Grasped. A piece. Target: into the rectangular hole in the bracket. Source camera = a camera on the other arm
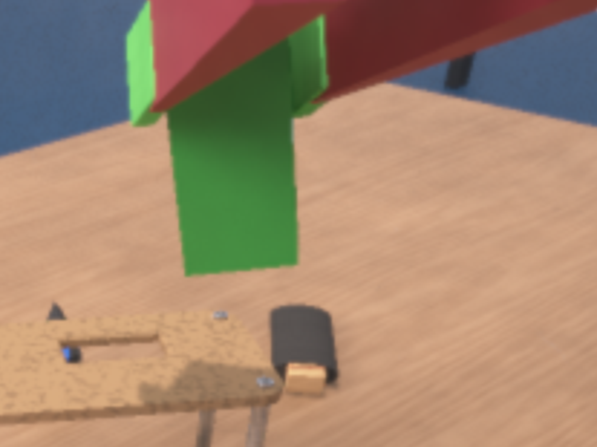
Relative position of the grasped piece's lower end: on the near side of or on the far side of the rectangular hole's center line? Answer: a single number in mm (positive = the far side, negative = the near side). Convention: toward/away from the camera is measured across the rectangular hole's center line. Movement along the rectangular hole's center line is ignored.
-7.2
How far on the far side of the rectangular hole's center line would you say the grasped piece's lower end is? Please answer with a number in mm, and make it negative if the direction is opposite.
-7.2
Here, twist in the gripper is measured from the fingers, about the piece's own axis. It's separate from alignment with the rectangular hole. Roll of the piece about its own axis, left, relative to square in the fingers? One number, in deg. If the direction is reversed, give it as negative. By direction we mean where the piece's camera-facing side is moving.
20
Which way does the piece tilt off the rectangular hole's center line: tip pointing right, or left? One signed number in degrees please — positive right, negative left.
11
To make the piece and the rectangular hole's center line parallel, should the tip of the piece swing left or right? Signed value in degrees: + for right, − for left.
-11
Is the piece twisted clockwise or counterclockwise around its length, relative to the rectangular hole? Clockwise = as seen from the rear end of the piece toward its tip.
clockwise
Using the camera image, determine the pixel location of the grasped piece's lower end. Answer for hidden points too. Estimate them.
(241, 259)
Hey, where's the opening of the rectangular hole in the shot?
(114, 346)
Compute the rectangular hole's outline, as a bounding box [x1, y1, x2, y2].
[59, 331, 171, 361]
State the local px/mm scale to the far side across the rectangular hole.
1.6
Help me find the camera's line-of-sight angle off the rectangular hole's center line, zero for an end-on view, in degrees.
62 degrees
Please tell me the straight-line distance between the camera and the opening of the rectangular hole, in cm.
29.7 cm
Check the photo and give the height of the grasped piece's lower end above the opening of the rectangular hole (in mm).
31.5 mm
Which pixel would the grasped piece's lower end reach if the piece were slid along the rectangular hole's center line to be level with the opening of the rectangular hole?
(226, 366)
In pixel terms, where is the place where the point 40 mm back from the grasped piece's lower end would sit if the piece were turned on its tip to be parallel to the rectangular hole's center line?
(264, 100)
